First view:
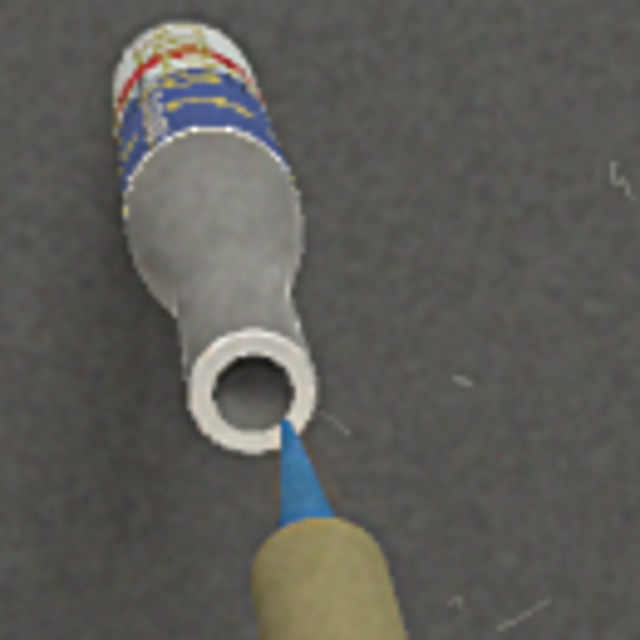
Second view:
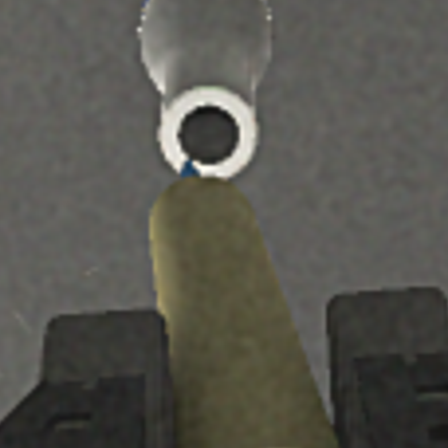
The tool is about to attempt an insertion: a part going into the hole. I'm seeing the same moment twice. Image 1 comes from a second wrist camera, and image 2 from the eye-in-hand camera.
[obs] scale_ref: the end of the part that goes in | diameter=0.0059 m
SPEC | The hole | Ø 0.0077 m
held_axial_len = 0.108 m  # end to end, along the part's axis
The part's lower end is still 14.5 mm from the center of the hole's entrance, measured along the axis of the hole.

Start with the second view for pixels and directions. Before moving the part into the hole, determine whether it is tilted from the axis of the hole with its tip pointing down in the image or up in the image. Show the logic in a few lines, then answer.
Tip at (187, 164)
50 mm back along its center line: (214, 278)
If it were straight, that would be at (184, 305)
The difference has a component of 26.5 px up in the image
At about 10.71 px/mm, that's 26.5 / 10.71 = 2.5 mm
Its back end leans asin(2.5 / 50) = 3° that way, so its tip points down in the image
So: down

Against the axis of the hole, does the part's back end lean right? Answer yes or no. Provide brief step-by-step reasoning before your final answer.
Tip at (187, 164)
50 mm back along its center line: (214, 278)
If it were straight, that would be at (184, 305)
The difference has a component of 30.3 px right
At about 11.29 px/mm, that's 30.3 / 11.29 = 2.7 mm
Its back end leans asin(2.7 / 50) = 3° that way, so its tip points left
So: yes

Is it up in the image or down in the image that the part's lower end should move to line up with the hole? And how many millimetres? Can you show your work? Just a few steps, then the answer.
Tip at (187, 164), hole at (208, 135)
Gap along the axis ≈ 14.5 mm
Pushed straight in, it lands at (188, 134)
Its miss has a component of 0.7 px up in the image
Scale that way ≈ 7.95 px/mm
Offset = 0.7 / 7.95 = 0.1 mm
So: down, 0.1 mm

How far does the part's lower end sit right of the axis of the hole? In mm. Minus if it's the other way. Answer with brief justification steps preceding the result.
Tip at (187, 164), hole at (208, 135)
Gap along the axis ≈ 14.5 mm
Pushed straight in, it lands at (188, 134)
Its miss has a component of 20.7 px left
Scale that way ≈ 8.18 px/mm
Offset = 20.7 / 8.18 = 2.5 mm
So: -2.5
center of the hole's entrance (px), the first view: (253, 394)
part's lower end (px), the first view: (286, 425)
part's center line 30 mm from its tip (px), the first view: (318, 578)
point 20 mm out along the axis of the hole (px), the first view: (270, 466)
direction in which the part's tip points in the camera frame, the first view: [-0.14, -0.51, 0.85]
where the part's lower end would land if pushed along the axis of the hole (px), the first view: (273, 375)

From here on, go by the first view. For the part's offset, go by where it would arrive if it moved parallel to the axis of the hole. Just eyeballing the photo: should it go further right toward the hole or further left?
It should go further left.

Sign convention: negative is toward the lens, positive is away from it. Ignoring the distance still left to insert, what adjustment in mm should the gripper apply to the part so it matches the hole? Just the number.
1.3

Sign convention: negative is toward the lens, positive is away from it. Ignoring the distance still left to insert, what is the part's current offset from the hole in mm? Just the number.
-1.3
